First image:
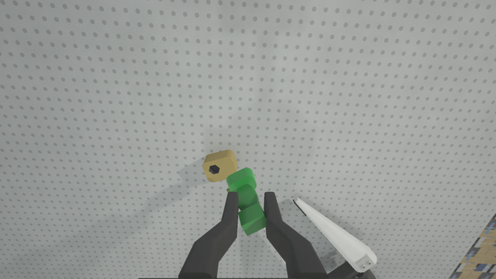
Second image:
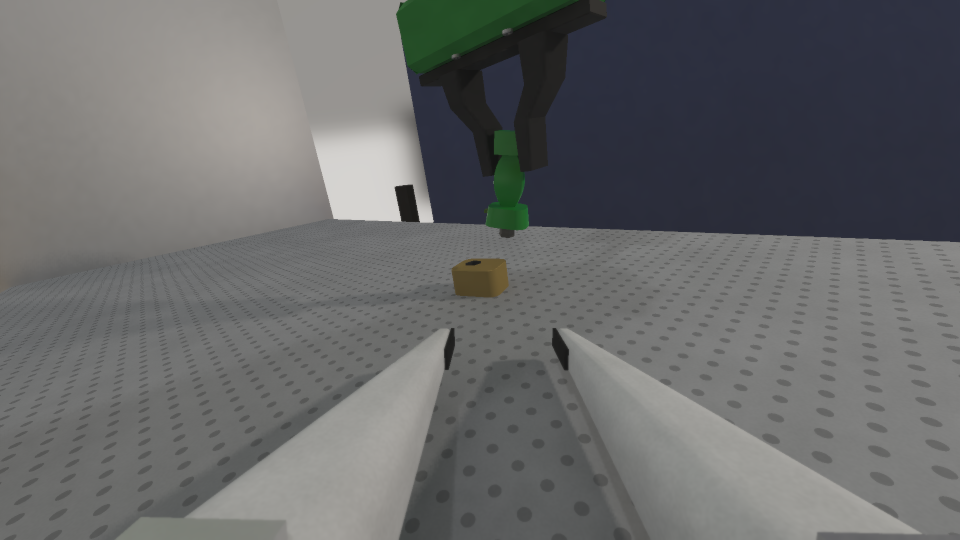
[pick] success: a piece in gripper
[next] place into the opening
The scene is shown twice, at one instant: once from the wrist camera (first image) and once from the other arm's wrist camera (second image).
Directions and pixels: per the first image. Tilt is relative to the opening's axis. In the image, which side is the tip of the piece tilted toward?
Left
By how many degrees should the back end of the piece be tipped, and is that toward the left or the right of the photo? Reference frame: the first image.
11°, toward the left.
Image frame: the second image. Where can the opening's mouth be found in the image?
x=473, y=263
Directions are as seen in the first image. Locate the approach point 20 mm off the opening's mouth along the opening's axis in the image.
x=211, y=181
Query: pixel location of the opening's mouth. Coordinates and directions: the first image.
x=214, y=169
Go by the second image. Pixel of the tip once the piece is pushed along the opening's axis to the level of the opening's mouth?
x=510, y=264
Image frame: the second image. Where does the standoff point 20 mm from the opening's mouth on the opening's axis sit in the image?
x=468, y=234
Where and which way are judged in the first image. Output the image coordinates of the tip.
x=239, y=174
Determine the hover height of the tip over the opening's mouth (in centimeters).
1.87 cm
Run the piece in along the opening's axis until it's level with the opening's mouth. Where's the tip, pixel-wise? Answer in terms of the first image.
x=239, y=164
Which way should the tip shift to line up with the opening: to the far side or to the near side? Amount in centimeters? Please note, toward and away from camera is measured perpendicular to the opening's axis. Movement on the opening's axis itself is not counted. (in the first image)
Far side, 1.06 cm
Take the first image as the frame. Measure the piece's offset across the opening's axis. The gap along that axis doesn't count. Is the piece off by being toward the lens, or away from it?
Toward the lens, 10.6 mm.
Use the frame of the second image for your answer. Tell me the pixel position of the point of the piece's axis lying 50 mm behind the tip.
x=510, y=151
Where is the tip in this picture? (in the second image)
x=506, y=235
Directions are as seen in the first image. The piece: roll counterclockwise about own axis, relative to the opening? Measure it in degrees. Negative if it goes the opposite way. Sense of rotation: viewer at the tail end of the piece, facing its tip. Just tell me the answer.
7
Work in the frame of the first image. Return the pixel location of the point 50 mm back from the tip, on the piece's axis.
x=251, y=213
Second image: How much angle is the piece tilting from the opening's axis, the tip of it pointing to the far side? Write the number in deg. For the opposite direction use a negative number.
8
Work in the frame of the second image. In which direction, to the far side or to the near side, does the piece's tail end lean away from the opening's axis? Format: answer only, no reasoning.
Near side
